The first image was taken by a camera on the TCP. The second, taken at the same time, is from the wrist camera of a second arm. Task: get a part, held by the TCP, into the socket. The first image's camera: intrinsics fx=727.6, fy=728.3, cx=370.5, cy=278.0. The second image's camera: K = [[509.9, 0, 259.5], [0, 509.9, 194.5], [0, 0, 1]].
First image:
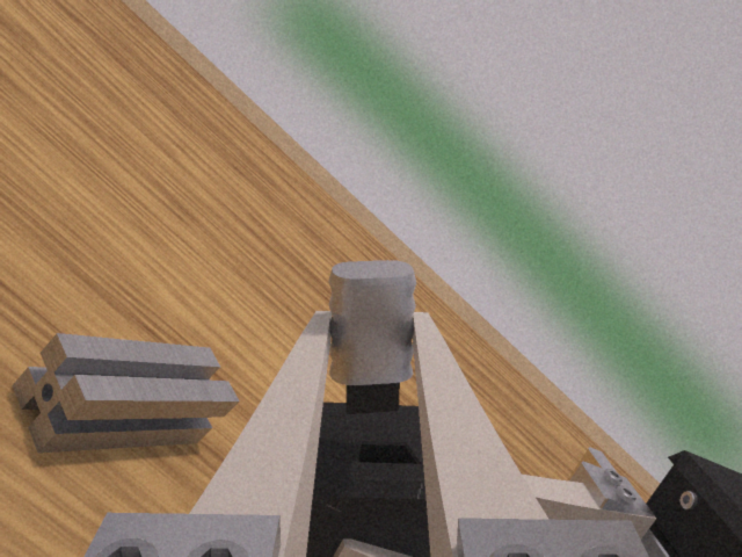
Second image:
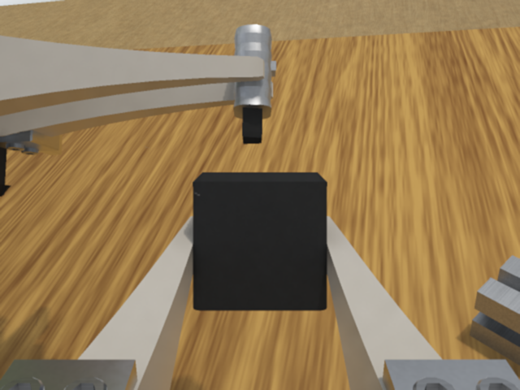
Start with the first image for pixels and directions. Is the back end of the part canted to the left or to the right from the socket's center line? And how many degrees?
7 degrees left
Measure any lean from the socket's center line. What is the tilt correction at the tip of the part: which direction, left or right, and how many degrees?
Left, 7°
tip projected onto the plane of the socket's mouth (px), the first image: (365, 444)
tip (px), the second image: (252, 140)
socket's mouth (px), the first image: (385, 452)
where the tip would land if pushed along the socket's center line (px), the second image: (252, 173)
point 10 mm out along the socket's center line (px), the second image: (242, 136)
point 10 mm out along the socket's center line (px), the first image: (392, 410)
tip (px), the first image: (370, 406)
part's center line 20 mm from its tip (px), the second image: (252, 71)
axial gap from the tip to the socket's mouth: 9.2 mm
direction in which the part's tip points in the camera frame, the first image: [-0.01, 0.94, 0.35]
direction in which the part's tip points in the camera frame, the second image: [-0.01, 1.00, -0.09]
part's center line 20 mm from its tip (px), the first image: (372, 318)
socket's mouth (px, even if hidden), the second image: (242, 173)
